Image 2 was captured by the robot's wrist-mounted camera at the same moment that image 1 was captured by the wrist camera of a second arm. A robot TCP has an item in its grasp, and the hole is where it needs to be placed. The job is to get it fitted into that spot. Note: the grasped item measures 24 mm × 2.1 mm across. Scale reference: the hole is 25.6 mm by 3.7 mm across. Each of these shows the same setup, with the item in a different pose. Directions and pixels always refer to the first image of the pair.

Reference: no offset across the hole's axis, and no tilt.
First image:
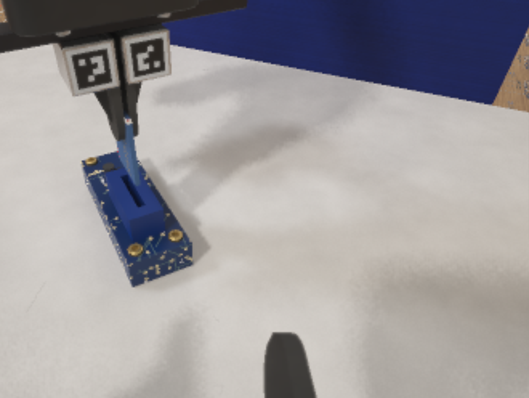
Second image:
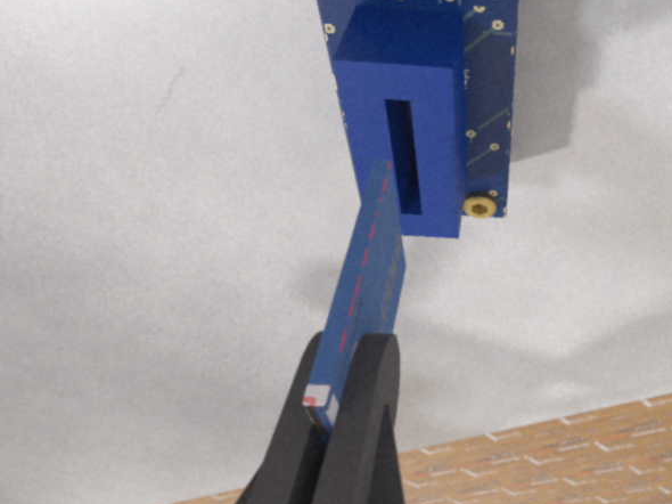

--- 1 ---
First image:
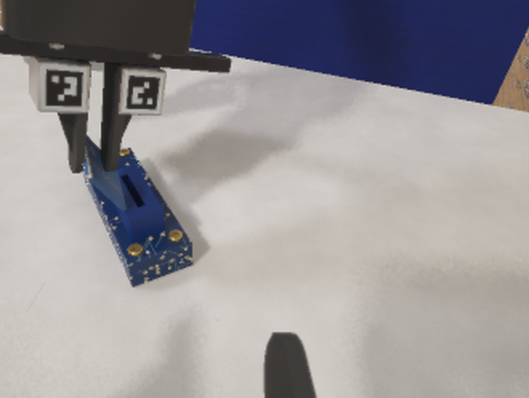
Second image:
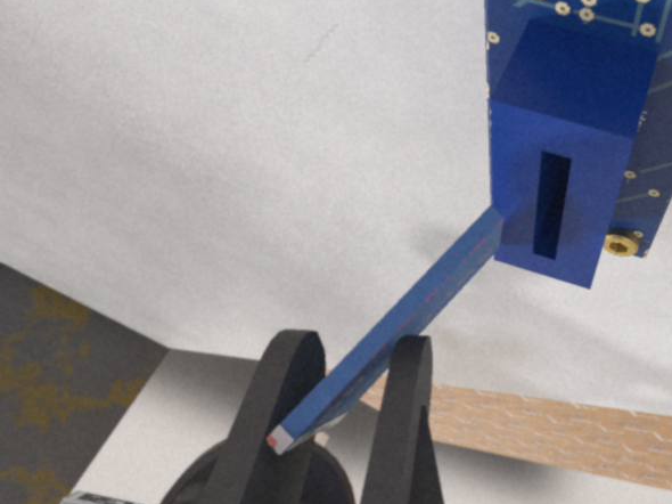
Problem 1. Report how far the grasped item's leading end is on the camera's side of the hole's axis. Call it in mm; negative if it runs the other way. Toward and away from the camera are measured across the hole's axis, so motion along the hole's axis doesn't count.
2.6
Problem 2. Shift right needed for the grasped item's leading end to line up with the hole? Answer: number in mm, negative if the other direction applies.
5.6
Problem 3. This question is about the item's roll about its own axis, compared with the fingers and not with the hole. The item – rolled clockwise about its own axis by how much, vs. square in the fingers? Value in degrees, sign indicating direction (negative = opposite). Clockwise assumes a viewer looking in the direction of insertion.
2

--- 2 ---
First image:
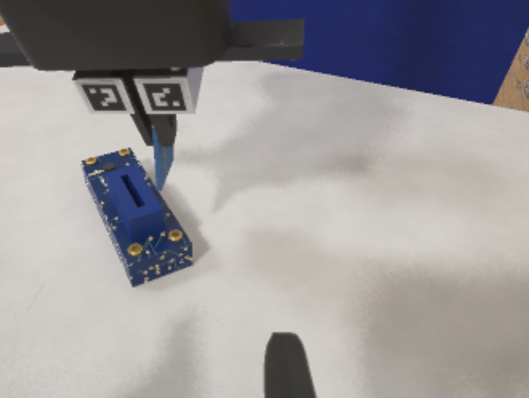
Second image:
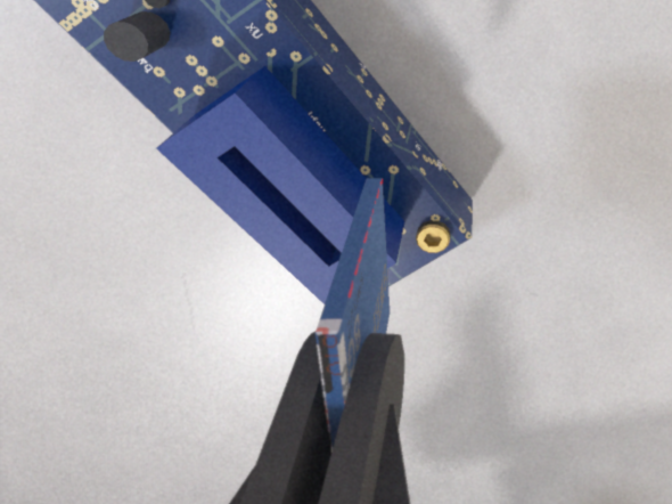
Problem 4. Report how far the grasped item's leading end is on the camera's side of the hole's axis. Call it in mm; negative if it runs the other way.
5.5
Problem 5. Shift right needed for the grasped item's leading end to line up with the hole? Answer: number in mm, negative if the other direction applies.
-15.9
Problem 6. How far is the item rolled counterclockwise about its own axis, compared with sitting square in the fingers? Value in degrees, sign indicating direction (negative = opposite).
1
